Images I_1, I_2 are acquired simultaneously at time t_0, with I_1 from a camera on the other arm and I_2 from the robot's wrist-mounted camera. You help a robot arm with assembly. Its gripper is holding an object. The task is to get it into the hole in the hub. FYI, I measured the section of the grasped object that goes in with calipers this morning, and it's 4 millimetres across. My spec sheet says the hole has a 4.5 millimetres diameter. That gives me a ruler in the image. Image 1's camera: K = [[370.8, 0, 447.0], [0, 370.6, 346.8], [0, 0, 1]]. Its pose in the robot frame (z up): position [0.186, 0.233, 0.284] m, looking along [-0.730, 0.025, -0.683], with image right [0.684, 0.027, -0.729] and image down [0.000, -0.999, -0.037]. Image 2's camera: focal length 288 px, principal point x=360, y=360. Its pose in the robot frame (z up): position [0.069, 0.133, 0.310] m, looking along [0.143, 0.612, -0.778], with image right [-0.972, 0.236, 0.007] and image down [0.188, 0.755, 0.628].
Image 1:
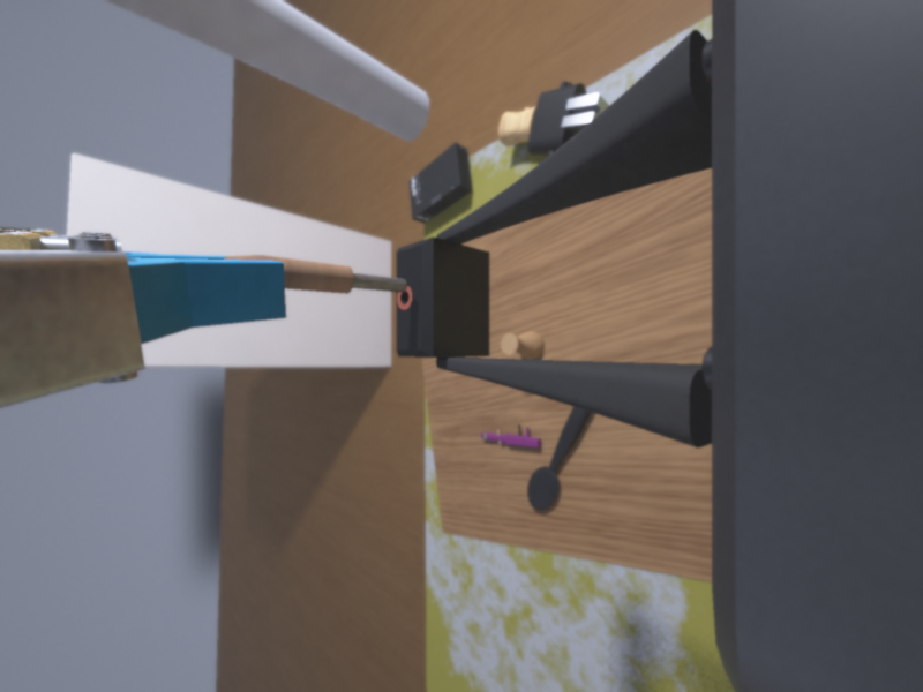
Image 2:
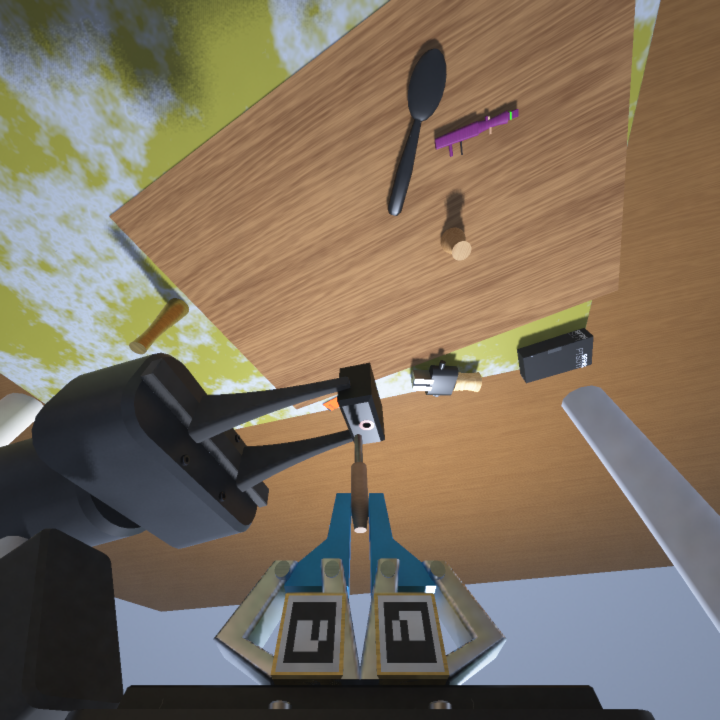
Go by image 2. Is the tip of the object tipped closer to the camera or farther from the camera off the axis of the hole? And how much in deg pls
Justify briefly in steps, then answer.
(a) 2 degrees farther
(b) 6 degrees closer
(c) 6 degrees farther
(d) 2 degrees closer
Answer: If it were straight, the object would be seen about 52° from end-on
It's seen about 50° from end-on
Its back end leans 52 - 50 = 2° closer to the camera, so its tip points farther from the camera
=> a
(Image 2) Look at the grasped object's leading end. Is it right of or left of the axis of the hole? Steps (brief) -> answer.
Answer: Tip at x=358, y=435, hole at x=366, y=425
Gap along the axis ≈ 3.8 mm
Pushed straight in, it lands at x=358, y=429
Its miss has a component of 8.5 px left
Scale that way ≈ 1.92 px/mm
Offset = 8.5 / 1.92 = 4.4 mm
=> Left
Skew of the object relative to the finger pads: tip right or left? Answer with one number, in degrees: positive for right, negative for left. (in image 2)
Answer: -1
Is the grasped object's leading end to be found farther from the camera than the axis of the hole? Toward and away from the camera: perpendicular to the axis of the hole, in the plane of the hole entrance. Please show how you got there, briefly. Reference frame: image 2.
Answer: Image 2: tip at x=358, y=435, hole at x=366, y=425
Image 1: tip at x=404, y=285, hole at x=404, y=297
Let g be the gap along the axis, d the offset away from image 2's camera, and s the offset to the right in image 2
s ≈ -4.4 mm
In image 2 it looks 5.2 mm out along the axis: 0.76 g + 0.65 d + 0.01 s = 5.2
In image 1 it looks -3.4 mm across the axis (down is positive): -1.0 d - 0.06 s = -3.4
Solving: g = 3.8 mm, d = 3.7 mm
=> Yes
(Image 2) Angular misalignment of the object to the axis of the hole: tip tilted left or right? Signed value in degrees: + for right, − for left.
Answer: -1
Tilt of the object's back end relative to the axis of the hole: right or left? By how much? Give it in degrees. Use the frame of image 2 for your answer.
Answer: Right, 1 degree
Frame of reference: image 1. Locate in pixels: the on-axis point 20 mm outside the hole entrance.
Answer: x=345, y=290
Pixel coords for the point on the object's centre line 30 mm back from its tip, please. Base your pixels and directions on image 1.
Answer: x=301, y=275
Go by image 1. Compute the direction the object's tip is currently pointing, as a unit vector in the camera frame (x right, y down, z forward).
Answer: [0.75, -0.02, 0.66]
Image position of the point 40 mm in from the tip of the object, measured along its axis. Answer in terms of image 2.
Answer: x=360, y=514
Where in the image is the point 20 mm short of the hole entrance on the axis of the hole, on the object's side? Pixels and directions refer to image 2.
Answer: x=367, y=459
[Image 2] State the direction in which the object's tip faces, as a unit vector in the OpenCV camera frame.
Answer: [-0.02, -0.58, 0.82]
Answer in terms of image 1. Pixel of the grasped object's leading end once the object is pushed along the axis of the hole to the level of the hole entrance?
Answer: x=414, y=287
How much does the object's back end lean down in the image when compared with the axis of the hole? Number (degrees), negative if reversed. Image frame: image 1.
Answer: 2
